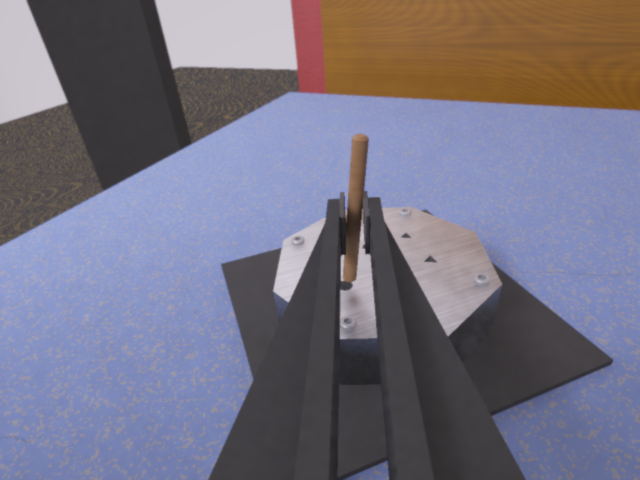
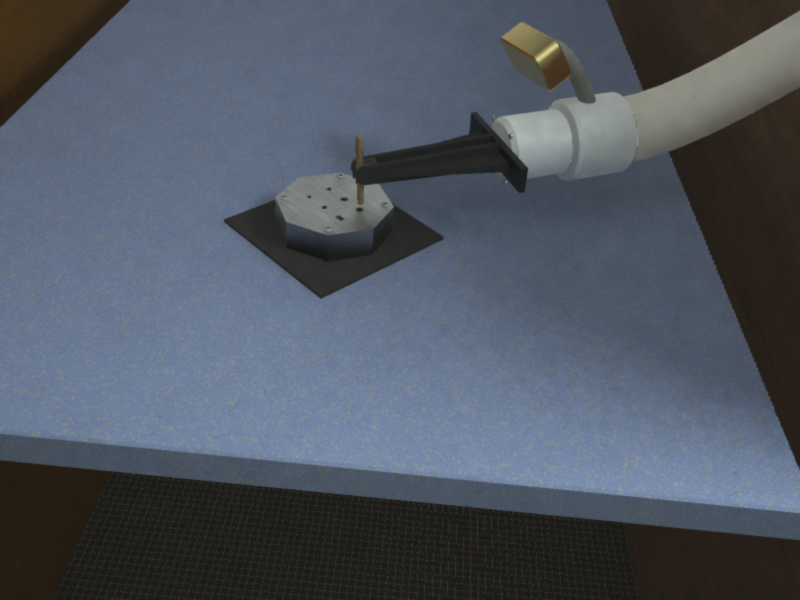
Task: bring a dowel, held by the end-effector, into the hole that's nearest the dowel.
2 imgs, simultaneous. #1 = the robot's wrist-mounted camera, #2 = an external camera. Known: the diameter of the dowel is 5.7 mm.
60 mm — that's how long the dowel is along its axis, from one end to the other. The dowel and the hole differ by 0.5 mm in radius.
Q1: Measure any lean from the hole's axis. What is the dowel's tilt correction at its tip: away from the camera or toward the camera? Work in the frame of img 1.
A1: The tip needs 2° away from the camera.
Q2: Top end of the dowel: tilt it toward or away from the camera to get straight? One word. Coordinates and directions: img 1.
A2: toward
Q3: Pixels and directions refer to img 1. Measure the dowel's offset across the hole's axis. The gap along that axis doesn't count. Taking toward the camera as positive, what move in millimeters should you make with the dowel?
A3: -1.4 mm
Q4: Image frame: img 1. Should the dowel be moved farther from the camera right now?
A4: Yes
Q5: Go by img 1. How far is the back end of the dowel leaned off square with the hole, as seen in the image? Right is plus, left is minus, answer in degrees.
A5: 6°
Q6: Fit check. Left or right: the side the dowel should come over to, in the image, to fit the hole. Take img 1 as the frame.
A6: Left
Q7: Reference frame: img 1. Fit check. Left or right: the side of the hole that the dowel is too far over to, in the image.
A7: Right
